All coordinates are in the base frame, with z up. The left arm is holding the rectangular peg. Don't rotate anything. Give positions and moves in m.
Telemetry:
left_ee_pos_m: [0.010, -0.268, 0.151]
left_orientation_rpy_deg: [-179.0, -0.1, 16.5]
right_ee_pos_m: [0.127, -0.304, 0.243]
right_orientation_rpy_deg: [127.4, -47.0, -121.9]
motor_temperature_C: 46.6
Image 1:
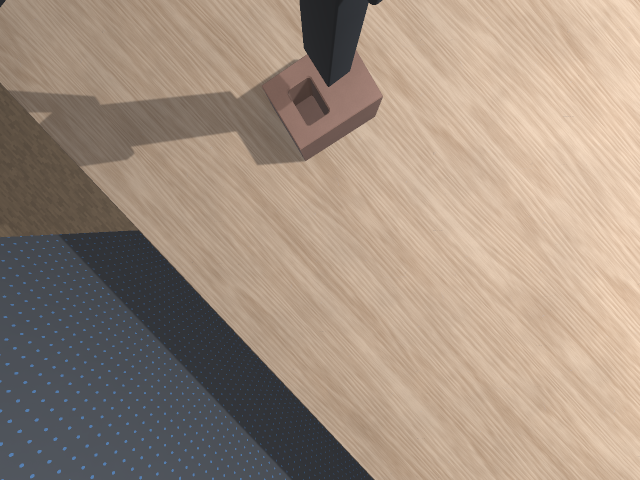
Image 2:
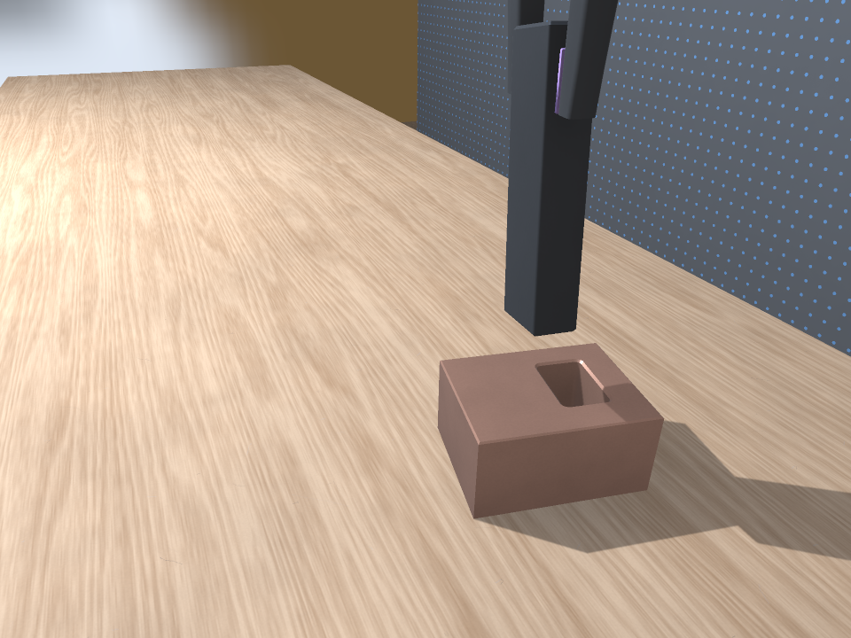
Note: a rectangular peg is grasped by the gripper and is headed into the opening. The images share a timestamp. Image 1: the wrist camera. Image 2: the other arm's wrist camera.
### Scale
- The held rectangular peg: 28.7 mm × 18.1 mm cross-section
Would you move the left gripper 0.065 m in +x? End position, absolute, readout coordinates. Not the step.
[0.075, -0.268, 0.151]

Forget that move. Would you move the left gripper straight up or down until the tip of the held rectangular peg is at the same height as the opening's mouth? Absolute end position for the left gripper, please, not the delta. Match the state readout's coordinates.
[0.010, -0.268, 0.119]
